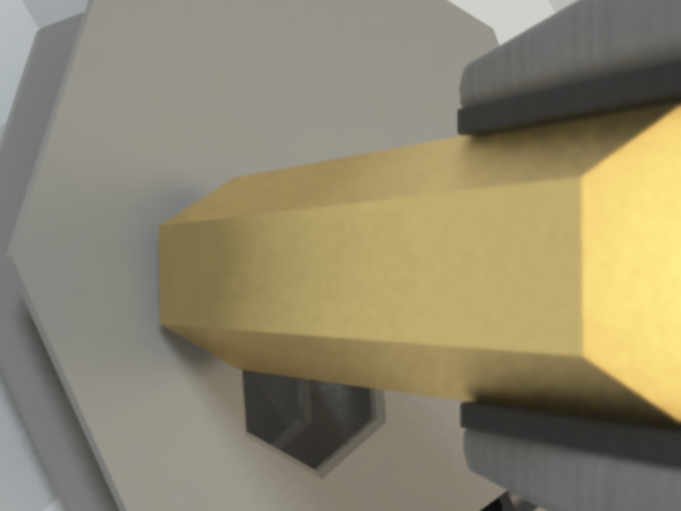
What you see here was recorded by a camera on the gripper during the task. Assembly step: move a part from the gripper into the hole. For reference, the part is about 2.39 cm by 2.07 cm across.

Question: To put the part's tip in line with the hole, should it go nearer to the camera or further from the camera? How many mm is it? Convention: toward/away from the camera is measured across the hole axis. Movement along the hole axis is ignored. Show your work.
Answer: Tip at (235, 273), hole at (314, 378)
Gap along the axis ≈ 4.1 mm
Pushed straight in, it lands at (217, 276)
Its miss has a component of 83.5 px nearer to the camera
Scale that way ≈ 6.36 px/mm
Offset = 83.5 / 6.36 = 13.1 mm
Answer: 13.1 mm further

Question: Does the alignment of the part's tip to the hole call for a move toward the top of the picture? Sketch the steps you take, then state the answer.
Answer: Tip at (235, 273), hole at (314, 378)
Gap along the axis ≈ 4.1 mm
Pushed straight in, it lands at (217, 276)
Its miss has a component of 111.9 px toward the top of the picture
Scale that way ≈ 7.67 px/mm
Offset = 111.9 / 7.67 = 14.6 mm
Answer: no

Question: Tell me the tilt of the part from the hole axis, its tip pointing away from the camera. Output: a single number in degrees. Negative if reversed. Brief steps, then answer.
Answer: If it were straight, the part would be seen about 34° from end-on
It's seen about 27° from end-on
Its tail end leans 34 - 27 = 7° nearer to the camera, so its tip points further from the camera
Answer: +7
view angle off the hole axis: 37 degrees
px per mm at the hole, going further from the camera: 6.1
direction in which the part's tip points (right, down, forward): [-0.36, -0.02, 0.93]
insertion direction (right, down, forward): [-0.46, 0.08, 0.88]
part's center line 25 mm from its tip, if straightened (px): (363, 248)
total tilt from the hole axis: 9 degrees
